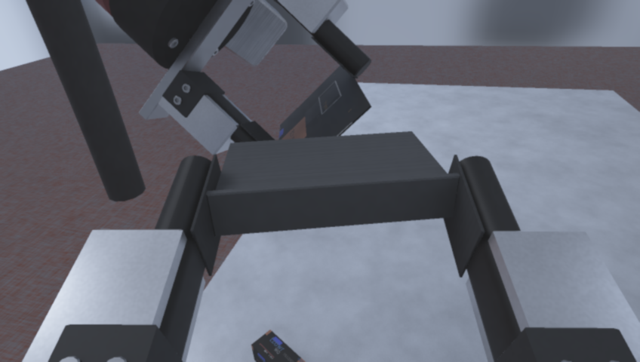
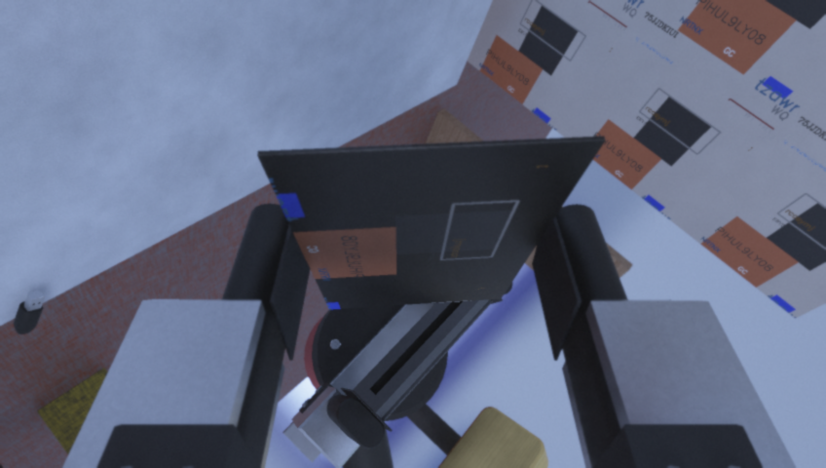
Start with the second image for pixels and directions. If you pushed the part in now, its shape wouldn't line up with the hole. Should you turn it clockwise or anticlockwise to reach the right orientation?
Turn it anticlockwise.

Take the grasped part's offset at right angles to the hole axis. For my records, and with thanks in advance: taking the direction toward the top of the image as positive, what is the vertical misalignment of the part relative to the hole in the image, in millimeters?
+5.1 mm

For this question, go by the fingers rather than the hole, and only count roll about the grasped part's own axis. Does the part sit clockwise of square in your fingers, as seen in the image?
No

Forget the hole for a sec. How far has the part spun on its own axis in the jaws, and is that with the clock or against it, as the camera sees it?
4 degrees against the clock

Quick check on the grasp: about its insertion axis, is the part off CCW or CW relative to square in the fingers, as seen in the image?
CCW

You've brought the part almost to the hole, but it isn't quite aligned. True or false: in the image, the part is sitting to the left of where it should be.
True

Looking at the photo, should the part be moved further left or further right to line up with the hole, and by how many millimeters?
Further right, 5.5 mm
